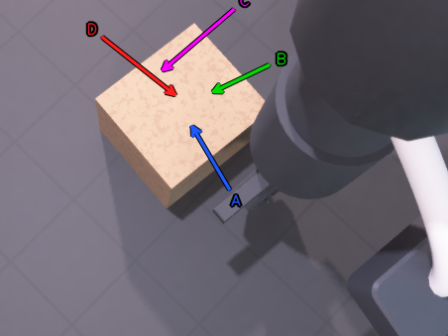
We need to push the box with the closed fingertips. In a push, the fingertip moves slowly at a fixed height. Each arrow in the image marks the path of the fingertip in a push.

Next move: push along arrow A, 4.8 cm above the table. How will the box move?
It slides along with almost no turn.
